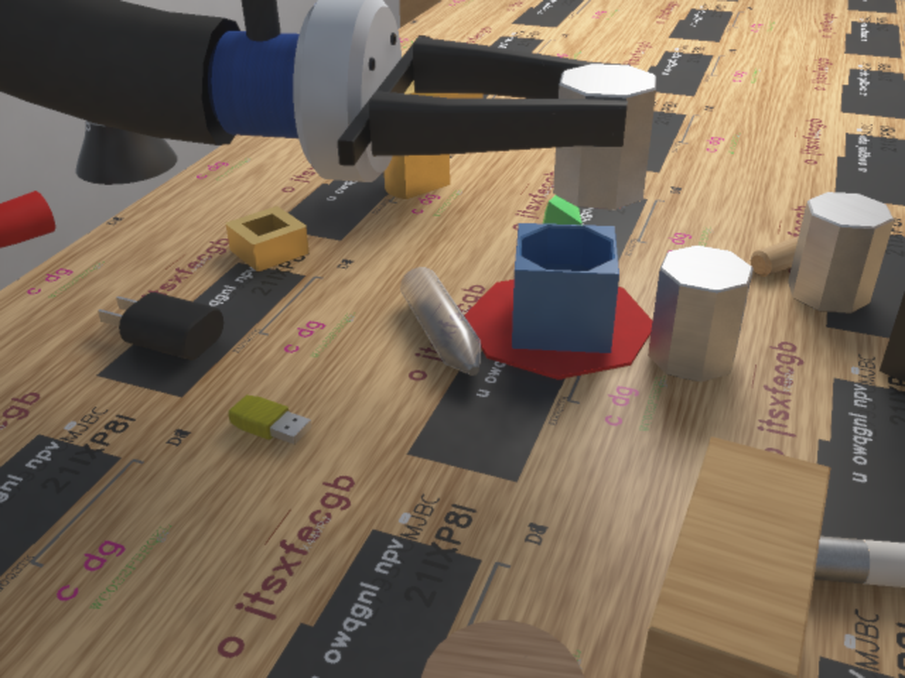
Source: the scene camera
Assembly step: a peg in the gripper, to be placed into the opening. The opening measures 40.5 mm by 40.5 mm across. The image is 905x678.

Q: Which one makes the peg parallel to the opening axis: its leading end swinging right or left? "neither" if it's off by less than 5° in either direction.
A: neither
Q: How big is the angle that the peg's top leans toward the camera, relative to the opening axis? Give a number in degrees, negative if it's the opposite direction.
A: 0
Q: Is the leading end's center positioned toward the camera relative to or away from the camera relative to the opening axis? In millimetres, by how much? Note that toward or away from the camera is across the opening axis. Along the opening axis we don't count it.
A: Toward, 11.8 mm
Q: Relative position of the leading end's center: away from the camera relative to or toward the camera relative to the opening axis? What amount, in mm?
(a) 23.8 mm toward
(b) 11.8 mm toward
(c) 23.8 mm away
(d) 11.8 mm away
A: b
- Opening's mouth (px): (566, 247)
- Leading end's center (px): (598, 190)
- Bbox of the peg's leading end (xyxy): [555, 172, 641, 209]
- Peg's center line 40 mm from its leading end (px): (606, 97)
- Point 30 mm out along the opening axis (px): (570, 185)
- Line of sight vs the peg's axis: 65°
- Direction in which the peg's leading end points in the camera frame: [0.01, 0.83, 0.56]
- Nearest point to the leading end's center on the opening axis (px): (571, 177)
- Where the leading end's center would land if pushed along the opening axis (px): (592, 261)
